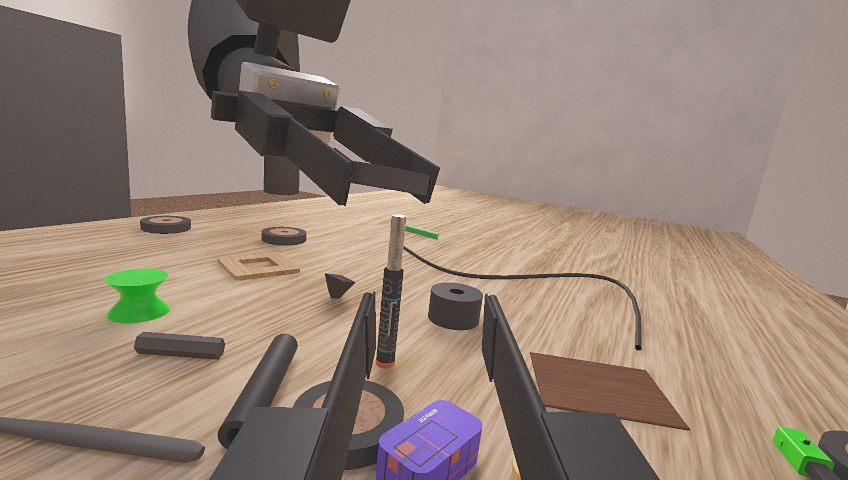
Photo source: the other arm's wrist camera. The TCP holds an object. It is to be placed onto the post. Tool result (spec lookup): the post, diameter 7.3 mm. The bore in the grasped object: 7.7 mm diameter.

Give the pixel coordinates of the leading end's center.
x=378, y=187
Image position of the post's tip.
x=399, y=215
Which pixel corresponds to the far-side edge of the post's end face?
x=398, y=214
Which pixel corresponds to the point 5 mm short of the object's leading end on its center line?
x=380, y=176
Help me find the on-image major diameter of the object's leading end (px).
97 px
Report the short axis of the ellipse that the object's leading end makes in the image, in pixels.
1 px
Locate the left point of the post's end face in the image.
x=391, y=215
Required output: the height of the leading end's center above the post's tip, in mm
13.5 mm
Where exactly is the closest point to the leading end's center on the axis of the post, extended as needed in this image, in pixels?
x=401, y=188
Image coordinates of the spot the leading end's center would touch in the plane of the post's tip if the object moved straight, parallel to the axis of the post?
x=376, y=215
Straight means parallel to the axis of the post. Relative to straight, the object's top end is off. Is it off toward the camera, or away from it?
away
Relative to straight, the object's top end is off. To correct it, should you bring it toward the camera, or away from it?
toward
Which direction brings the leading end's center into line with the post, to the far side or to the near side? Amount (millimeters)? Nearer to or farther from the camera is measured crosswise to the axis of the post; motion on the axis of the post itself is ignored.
Hard to tell from this view: somewhere between 4.0 mm to the far side and 15.0 mm to the far side. I'd look again from closer, or from another side.
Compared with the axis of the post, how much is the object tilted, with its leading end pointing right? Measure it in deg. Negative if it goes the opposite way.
-4
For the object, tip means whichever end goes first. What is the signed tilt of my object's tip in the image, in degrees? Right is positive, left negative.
-4°
